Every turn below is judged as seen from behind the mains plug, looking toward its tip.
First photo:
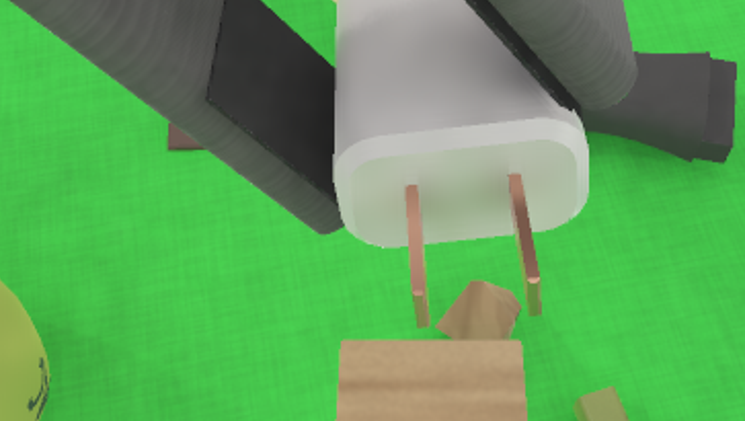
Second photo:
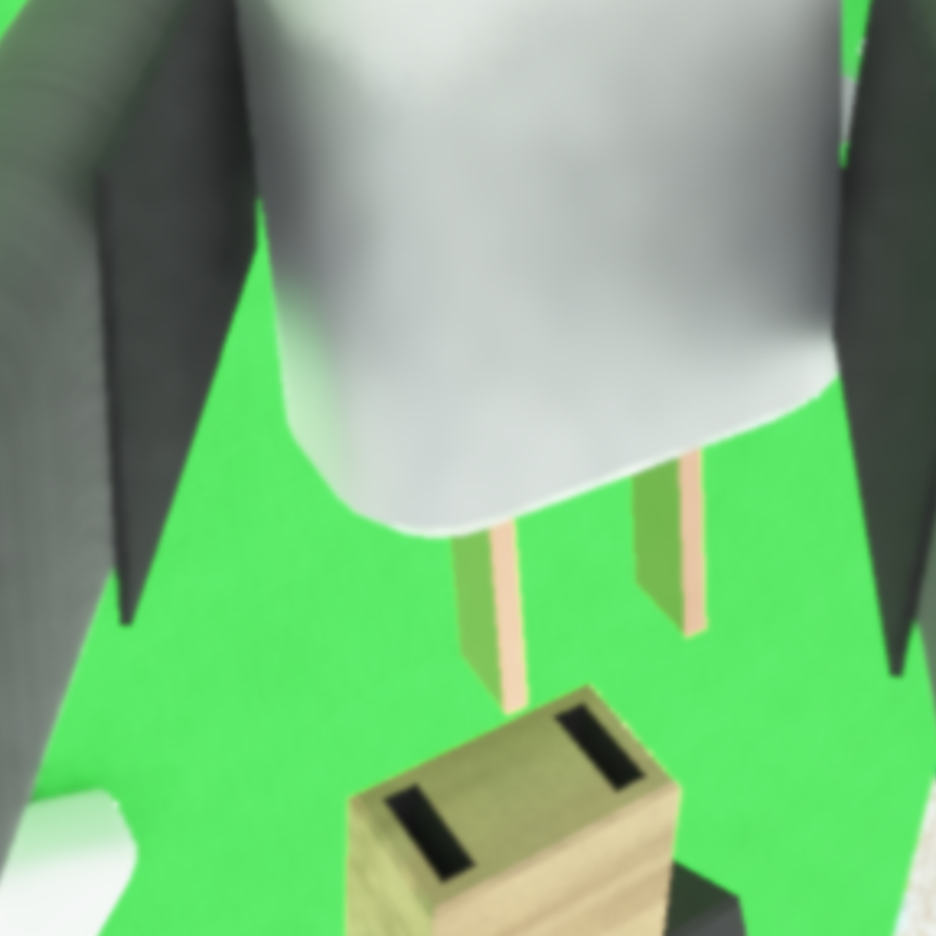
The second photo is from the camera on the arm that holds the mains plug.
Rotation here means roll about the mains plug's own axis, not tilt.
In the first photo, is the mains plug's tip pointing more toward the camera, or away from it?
toward
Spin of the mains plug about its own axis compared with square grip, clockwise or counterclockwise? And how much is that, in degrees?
30° counterclockwise
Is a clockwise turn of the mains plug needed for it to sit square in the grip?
yes
